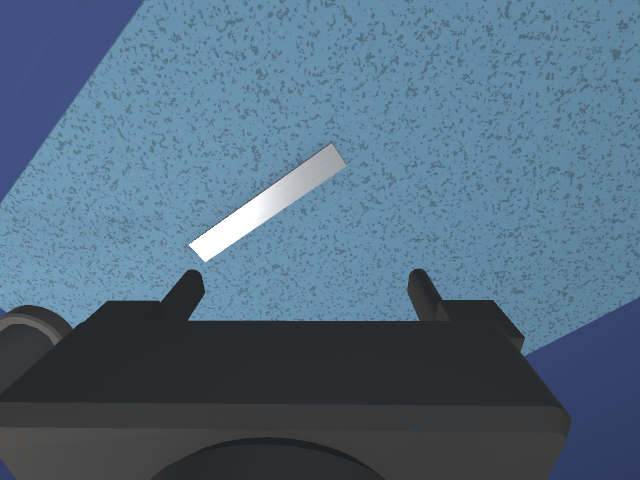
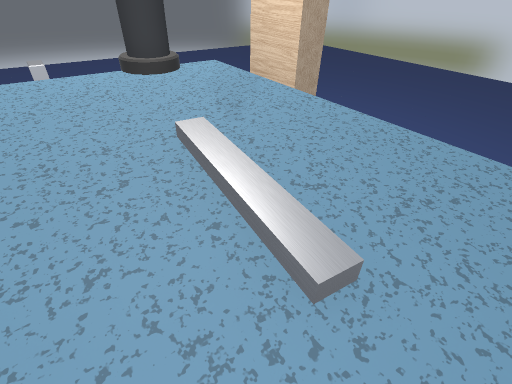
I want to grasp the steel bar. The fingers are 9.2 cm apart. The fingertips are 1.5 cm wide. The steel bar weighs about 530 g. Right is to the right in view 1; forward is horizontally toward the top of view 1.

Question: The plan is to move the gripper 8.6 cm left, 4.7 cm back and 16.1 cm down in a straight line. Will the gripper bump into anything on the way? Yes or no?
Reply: No
